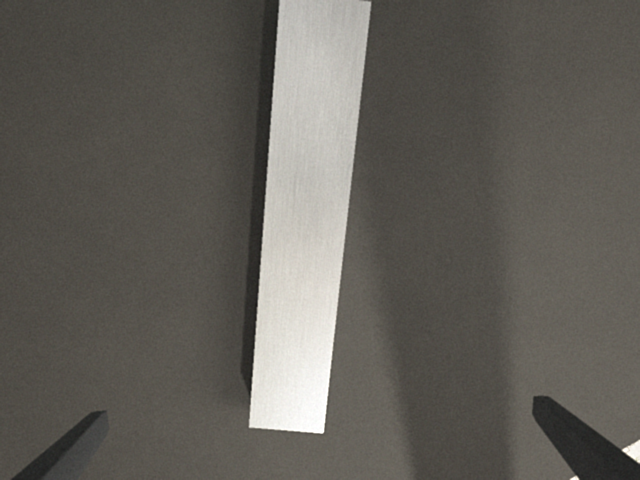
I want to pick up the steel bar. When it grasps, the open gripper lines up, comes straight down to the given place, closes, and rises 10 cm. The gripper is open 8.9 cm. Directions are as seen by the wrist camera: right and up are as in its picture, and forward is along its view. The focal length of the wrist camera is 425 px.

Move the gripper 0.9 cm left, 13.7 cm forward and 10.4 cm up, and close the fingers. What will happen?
It swings in the fingers, since they grip too far from its center of mass.

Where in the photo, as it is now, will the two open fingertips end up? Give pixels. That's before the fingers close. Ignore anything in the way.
(219, 114) and (386, 109)
